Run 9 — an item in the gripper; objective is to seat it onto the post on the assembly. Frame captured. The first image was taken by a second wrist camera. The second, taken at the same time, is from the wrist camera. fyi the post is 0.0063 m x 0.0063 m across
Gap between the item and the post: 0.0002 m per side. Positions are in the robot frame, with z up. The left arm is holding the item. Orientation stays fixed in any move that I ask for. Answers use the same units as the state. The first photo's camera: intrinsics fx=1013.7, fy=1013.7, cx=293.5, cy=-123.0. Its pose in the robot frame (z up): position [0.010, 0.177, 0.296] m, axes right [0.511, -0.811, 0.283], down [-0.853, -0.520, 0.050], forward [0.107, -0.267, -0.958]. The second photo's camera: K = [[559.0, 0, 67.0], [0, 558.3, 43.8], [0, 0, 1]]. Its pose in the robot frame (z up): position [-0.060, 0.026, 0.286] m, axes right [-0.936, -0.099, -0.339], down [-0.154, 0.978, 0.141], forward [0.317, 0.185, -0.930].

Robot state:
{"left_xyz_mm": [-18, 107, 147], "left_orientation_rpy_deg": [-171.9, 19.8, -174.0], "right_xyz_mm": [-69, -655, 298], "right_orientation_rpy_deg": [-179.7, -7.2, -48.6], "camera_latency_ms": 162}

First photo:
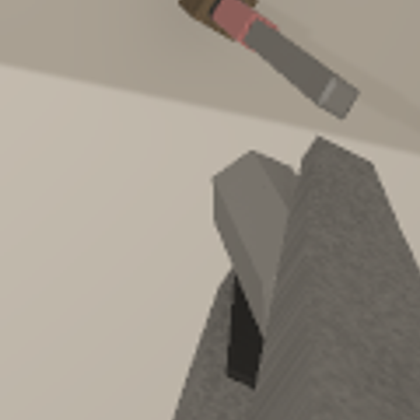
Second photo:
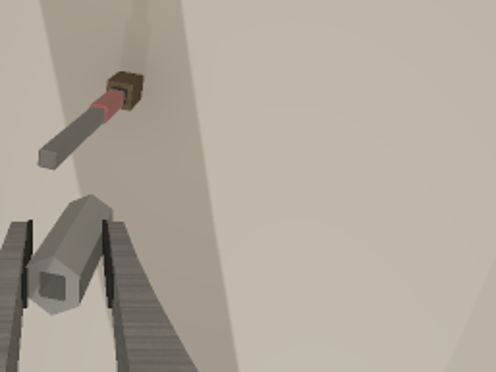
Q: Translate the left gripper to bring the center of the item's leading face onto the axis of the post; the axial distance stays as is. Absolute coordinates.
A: [2, 97, 147]

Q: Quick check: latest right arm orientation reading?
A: [-179.7, -7.2, -48.6]

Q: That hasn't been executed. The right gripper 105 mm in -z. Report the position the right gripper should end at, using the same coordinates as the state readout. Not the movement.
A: [-69, -655, 193]
